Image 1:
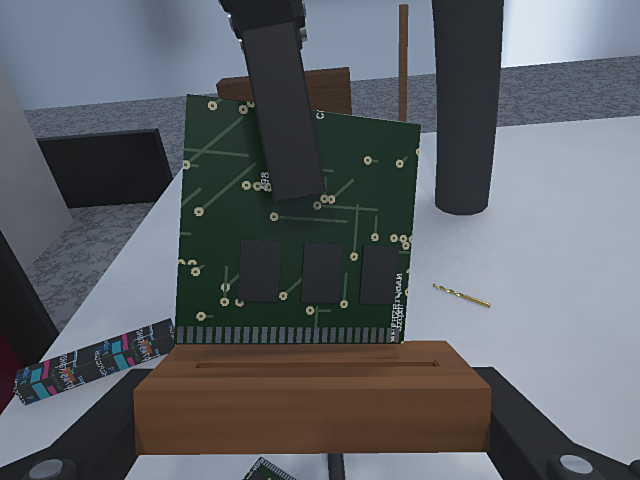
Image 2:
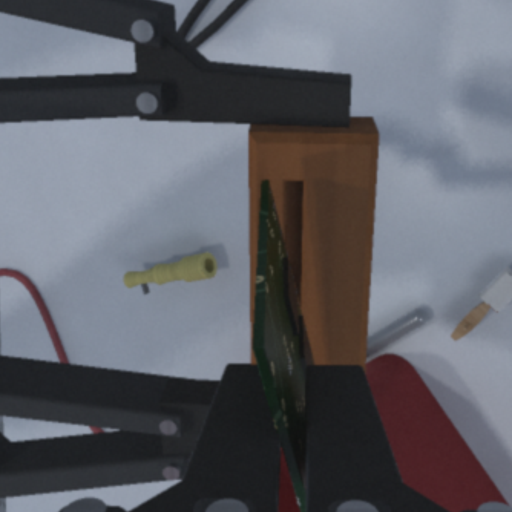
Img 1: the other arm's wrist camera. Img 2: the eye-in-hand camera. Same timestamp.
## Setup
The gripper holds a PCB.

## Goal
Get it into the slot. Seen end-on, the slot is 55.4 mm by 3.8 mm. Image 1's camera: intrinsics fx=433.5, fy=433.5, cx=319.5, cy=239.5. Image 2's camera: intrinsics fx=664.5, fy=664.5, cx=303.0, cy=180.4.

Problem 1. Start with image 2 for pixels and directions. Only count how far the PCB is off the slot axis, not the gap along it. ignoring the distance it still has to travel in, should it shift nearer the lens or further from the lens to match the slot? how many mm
further from the lens, 5 mm
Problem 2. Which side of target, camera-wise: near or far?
Near.
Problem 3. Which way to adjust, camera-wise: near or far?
Far.
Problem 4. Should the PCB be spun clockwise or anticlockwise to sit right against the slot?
clockwise
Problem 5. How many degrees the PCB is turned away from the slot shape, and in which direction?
13° counterclockwise
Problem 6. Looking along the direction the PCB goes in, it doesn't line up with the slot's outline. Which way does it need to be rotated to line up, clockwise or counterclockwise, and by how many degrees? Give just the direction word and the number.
clockwise 13
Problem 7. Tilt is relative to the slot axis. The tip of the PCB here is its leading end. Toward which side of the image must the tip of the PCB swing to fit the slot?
Right
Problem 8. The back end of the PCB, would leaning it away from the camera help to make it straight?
No
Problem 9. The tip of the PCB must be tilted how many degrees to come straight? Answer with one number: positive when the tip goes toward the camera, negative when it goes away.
-4°
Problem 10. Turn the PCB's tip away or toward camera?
away
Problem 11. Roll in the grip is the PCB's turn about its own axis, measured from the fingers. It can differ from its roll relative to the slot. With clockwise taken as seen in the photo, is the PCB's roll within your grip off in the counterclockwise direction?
Yes
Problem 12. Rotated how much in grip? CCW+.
+13°
